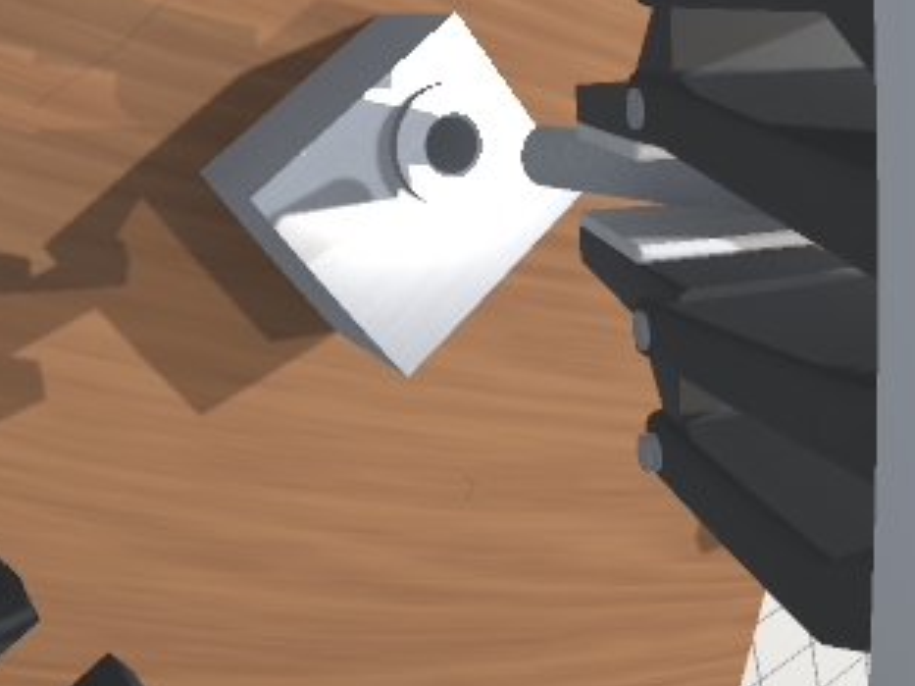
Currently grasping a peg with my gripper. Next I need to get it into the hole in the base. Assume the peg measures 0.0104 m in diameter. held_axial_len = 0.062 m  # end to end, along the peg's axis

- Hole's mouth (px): (453, 145)
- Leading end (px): (546, 155)
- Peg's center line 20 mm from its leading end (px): (629, 164)
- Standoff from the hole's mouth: 0.024 m
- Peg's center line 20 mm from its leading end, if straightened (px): (619, 167)
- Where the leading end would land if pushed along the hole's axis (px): (475, 141)
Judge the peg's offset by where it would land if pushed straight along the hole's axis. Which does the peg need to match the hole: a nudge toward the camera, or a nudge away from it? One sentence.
It needs a nudge toward the camera.
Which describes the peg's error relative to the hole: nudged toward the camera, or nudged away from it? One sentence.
It's nudged away from the camera.
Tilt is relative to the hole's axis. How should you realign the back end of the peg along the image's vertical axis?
Tilt it down
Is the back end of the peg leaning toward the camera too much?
No
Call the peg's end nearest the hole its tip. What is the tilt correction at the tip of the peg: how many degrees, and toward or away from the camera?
6° away from the camera
